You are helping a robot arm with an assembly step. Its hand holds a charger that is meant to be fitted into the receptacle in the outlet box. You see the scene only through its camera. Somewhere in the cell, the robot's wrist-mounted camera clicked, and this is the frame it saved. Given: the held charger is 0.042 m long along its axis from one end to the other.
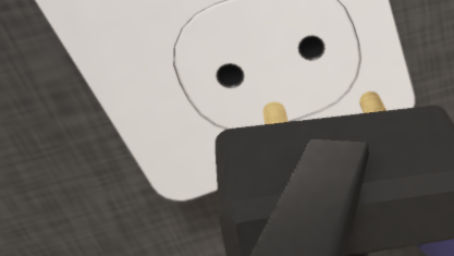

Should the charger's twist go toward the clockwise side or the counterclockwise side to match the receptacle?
counterclockwise
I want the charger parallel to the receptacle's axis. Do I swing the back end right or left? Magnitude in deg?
Right, 0.9 deg
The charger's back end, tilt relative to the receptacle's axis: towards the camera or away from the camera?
Towards
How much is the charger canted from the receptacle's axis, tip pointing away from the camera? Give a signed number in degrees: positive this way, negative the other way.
+2.4
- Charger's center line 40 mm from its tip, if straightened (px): (367, 227)
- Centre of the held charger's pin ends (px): (322, 105)
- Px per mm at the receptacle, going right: 4.5
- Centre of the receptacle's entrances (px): (271, 61)
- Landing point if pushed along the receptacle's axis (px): (303, 53)
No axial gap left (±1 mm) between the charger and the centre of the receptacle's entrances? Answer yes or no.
No
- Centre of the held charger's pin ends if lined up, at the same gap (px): (286, 115)
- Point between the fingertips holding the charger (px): (343, 185)
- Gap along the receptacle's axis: 24.3 mm
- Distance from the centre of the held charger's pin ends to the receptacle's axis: 7.4 mm
